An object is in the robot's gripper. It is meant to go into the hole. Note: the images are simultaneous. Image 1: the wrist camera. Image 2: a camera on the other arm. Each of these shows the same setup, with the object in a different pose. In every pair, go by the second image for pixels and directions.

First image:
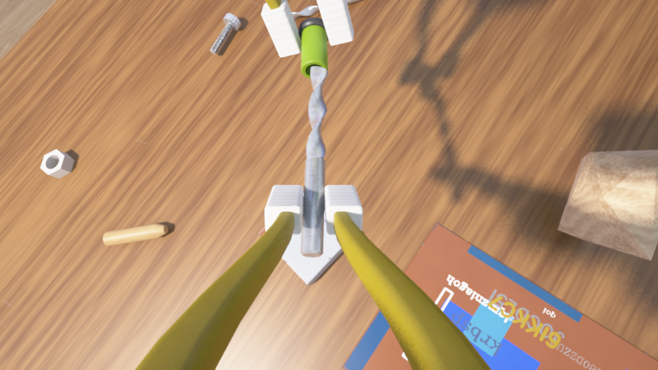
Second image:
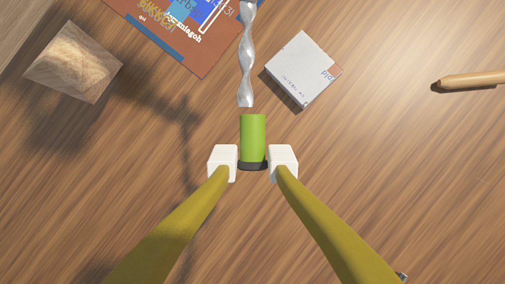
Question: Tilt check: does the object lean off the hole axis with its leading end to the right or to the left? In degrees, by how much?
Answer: left, 2°

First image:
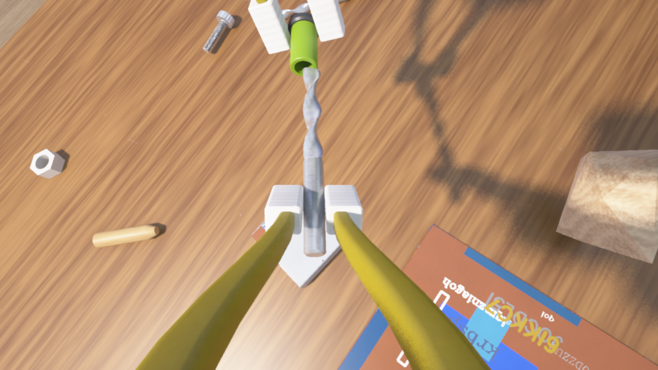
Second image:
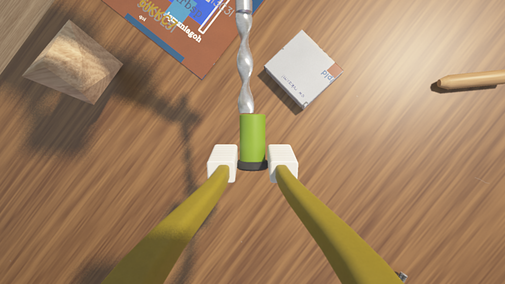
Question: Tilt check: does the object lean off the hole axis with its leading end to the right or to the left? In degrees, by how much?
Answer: right, 1°

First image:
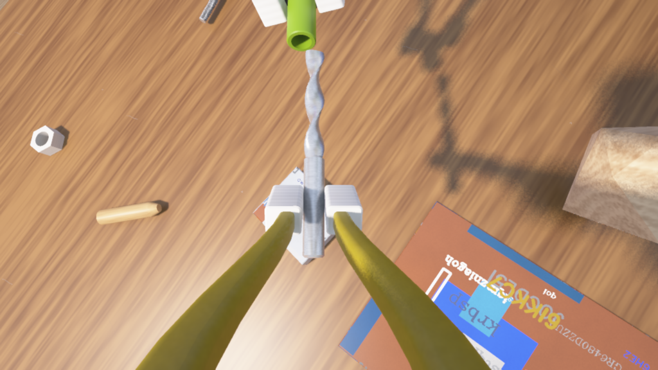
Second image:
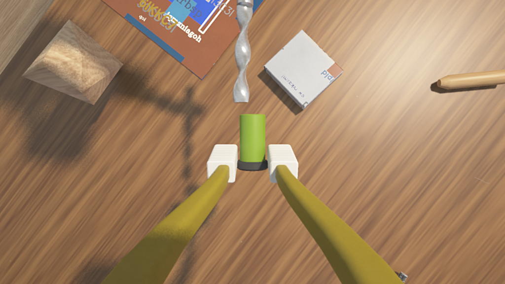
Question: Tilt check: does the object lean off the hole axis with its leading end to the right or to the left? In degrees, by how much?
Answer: left, 2°
